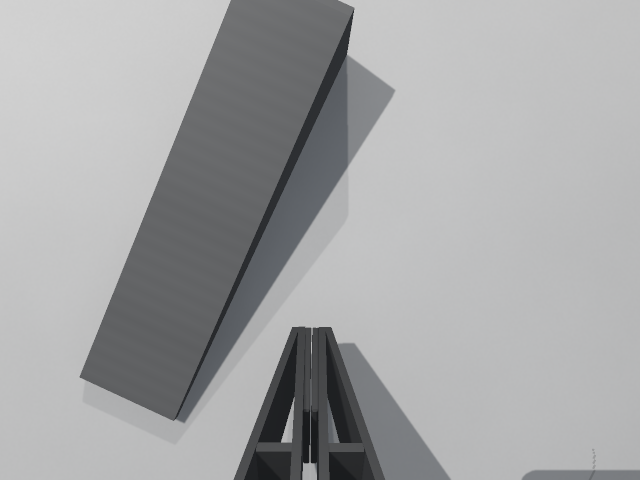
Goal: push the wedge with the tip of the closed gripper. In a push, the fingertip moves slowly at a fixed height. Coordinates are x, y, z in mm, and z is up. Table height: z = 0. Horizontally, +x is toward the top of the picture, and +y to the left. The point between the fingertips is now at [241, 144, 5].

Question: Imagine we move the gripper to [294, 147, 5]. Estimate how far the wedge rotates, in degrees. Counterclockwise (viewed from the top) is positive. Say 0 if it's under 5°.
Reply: 10

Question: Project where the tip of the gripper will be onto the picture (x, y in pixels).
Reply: [296, 125]

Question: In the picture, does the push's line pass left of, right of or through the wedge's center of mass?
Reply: Right of it
